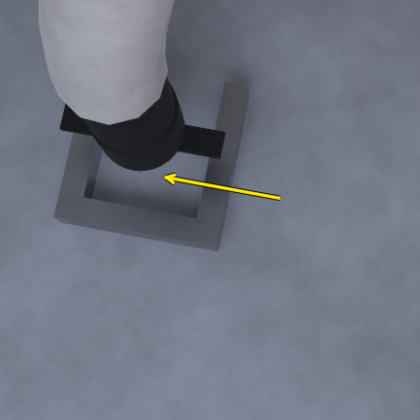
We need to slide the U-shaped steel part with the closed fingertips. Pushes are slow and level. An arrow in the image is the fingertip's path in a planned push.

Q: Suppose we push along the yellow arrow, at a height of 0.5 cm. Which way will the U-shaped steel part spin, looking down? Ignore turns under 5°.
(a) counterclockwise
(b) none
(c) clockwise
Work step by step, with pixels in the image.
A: The push goes from (279, 198) to (166, 177).
In the image, it goes mostly left.
The center of mass is at (150, 172).
The push's line passes through the center of mass.
Pushing left, through the center of mass, slides it with almost no turn.
Answer: b
